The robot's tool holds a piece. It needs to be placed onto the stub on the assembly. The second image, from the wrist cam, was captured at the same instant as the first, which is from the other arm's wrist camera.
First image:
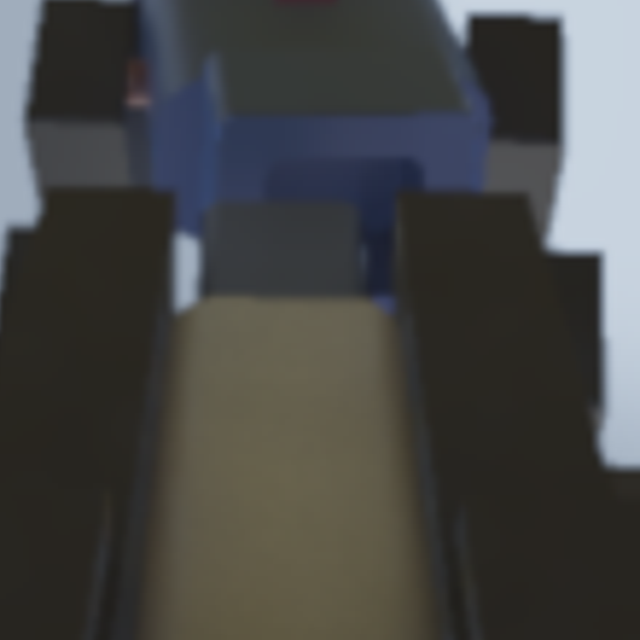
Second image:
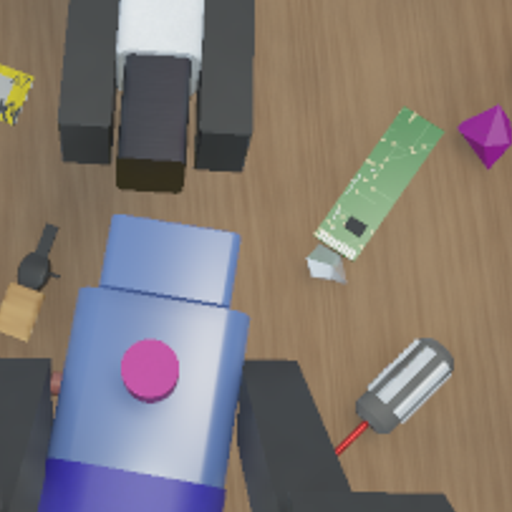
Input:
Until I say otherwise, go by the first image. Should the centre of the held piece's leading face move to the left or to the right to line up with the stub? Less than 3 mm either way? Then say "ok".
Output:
Left
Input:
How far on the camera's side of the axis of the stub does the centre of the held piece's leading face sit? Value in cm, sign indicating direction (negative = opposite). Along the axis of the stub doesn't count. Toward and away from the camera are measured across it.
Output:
-0.19
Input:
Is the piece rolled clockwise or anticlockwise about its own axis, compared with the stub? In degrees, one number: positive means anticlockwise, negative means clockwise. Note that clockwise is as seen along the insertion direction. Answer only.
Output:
2
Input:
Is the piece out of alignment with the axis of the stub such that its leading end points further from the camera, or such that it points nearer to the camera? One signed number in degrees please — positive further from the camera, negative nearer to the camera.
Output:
8
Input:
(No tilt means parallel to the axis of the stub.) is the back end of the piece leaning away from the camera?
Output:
no
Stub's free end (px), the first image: [281, 276]
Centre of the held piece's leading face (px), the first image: [342, 228]
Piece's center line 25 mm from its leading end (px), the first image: [311, 113]
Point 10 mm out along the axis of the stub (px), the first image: [280, 234]
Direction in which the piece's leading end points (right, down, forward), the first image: [0.09, 0.43, -0.90]
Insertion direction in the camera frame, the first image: [-0.02, 0.30, -0.95]
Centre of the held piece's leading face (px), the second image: [175, 241]
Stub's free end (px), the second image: [150, 176]
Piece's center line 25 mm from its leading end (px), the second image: [155, 360]
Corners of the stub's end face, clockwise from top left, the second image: [116, 157], [186, 161], [182, 194], [116, 189]
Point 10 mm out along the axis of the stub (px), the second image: [147, 218]
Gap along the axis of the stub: 1.54 cm
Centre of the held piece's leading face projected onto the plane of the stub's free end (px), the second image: [179, 174]
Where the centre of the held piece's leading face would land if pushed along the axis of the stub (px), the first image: [348, 292]
